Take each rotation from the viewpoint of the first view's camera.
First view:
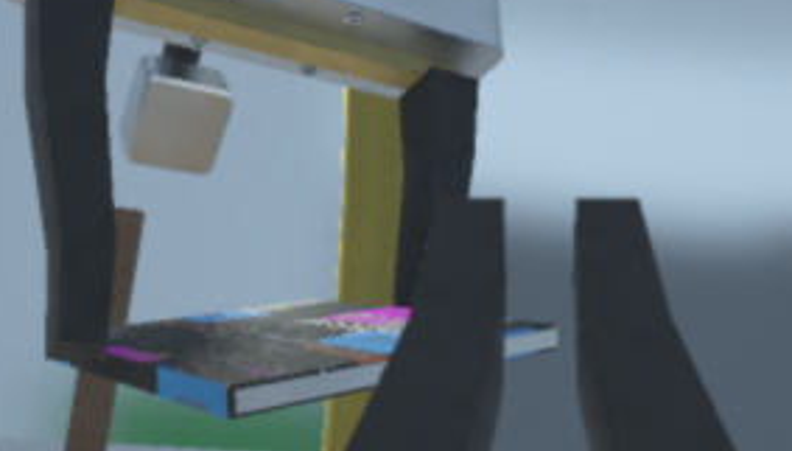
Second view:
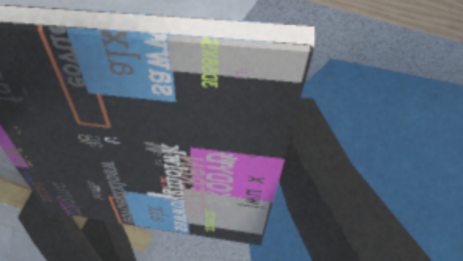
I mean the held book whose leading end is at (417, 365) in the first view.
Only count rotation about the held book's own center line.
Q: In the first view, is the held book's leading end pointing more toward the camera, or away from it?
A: toward
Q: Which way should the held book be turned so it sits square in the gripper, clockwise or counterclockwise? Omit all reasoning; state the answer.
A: clockwise
